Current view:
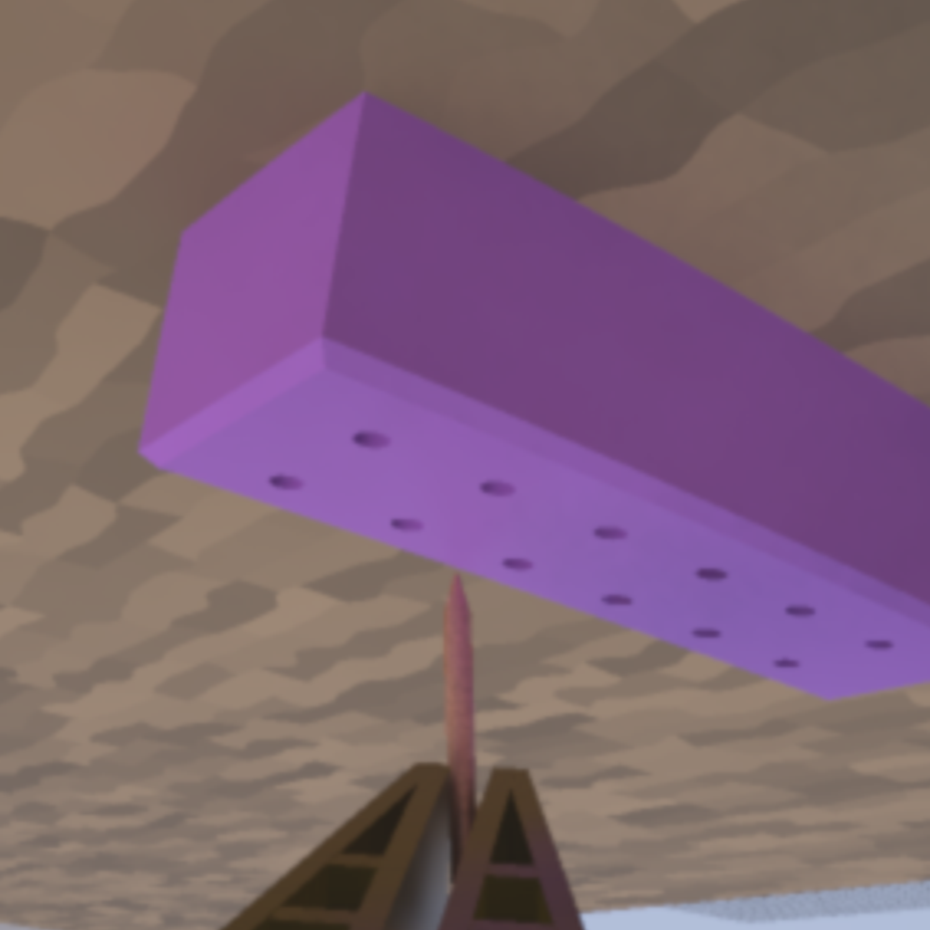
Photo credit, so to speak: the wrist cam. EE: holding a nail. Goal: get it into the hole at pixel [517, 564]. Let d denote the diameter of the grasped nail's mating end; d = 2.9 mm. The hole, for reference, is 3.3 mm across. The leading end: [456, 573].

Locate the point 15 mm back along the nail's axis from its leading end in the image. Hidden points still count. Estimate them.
[460, 717]
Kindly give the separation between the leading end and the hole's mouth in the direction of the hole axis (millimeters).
0.2
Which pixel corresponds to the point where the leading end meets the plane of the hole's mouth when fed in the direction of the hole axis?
[456, 571]
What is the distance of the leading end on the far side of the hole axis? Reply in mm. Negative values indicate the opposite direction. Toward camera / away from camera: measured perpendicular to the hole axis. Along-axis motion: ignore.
3.9
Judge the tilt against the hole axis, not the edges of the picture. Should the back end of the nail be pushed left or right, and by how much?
Left, 7°
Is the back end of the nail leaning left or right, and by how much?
Right, 7°
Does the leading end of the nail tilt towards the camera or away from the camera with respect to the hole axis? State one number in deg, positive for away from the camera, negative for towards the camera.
-4
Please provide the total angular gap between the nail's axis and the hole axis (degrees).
8
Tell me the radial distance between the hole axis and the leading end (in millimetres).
7.2
